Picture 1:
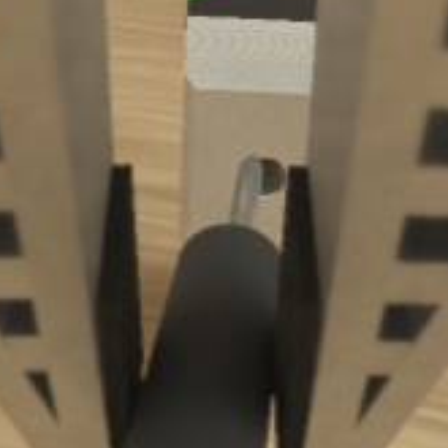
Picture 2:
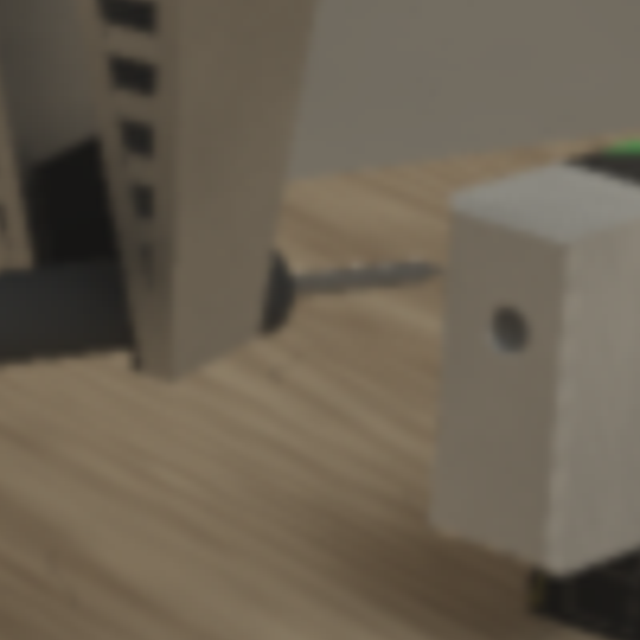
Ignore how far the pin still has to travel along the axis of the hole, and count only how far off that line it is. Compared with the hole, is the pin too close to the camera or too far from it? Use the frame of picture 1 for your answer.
Too close
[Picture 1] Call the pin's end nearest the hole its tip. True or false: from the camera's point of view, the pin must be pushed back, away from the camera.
True
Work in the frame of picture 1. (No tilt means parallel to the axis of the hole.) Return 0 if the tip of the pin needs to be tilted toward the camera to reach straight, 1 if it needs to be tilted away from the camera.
0
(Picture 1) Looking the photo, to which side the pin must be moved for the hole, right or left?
Right
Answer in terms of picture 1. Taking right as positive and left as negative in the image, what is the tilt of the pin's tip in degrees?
6°
